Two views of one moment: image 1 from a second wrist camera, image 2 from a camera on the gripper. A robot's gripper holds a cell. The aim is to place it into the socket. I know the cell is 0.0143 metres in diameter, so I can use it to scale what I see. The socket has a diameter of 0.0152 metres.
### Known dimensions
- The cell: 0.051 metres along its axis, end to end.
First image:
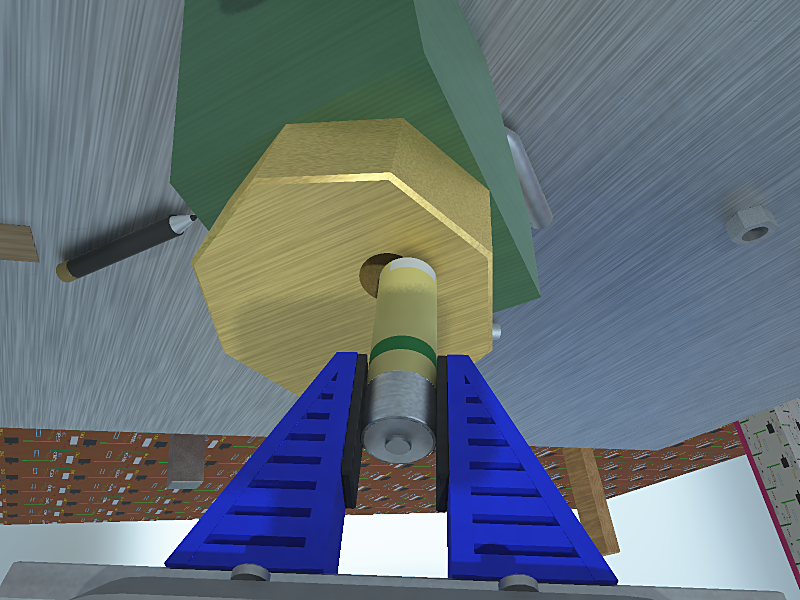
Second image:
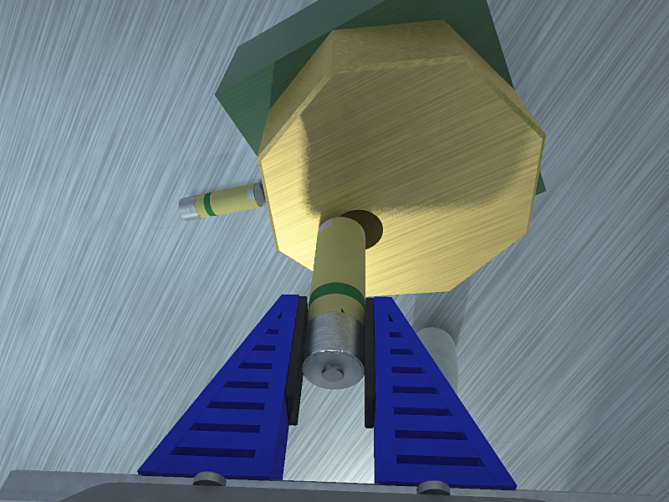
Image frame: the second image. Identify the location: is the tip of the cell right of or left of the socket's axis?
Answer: left
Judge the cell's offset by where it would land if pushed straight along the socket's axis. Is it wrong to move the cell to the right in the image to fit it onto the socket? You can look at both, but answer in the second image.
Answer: No
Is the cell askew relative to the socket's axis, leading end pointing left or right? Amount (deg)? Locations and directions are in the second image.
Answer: right, 2.4 degrees
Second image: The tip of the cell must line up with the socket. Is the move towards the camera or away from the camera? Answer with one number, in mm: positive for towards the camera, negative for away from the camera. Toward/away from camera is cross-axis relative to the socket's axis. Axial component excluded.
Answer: +1
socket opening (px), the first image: [389, 278]
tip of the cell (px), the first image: [408, 280]
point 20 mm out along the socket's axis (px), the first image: [379, 330]
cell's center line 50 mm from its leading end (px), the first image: [398, 441]
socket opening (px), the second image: [357, 230]
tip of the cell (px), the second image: [341, 235]
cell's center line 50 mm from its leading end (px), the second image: [333, 371]
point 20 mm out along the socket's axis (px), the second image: [360, 274]
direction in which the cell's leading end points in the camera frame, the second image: [0.05, -0.62, 0.78]
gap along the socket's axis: 1 mm
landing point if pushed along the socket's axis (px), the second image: [341, 232]
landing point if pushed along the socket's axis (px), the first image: [408, 276]
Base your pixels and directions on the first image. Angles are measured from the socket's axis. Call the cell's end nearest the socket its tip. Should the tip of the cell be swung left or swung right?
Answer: It should be swung right.
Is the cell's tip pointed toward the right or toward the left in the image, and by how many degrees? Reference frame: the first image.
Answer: Toward the left, 2.4°
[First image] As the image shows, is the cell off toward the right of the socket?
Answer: Yes
